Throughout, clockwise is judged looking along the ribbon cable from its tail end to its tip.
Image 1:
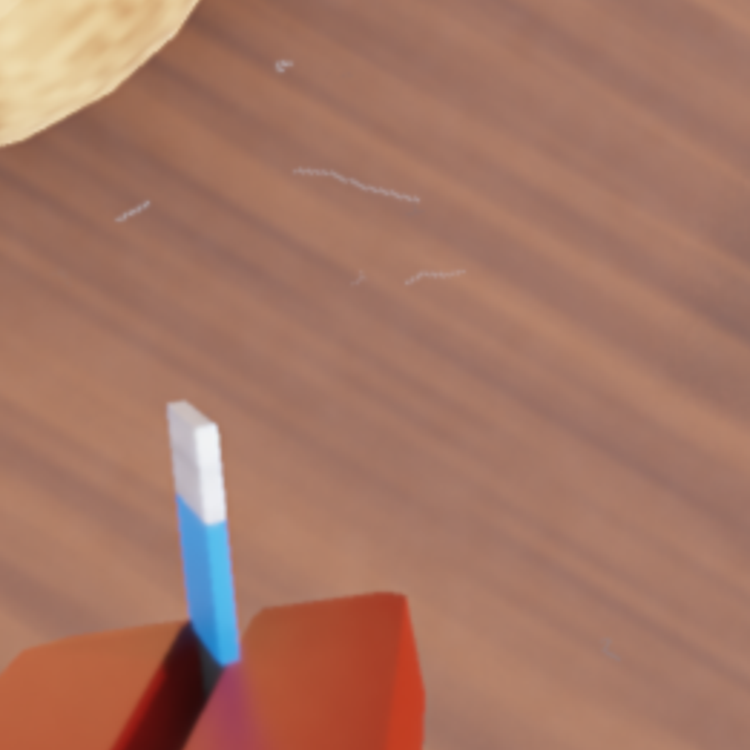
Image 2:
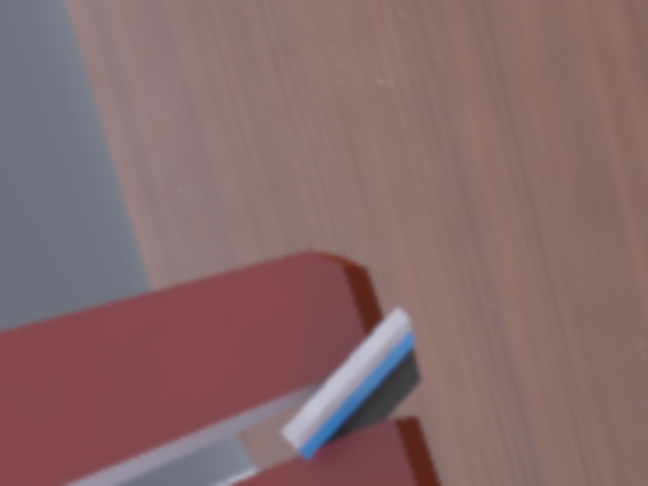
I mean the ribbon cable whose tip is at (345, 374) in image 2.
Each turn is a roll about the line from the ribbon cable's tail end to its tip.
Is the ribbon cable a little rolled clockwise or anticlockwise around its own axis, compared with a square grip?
clockwise
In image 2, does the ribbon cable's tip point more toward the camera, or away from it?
toward
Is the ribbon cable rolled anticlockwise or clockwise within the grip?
clockwise
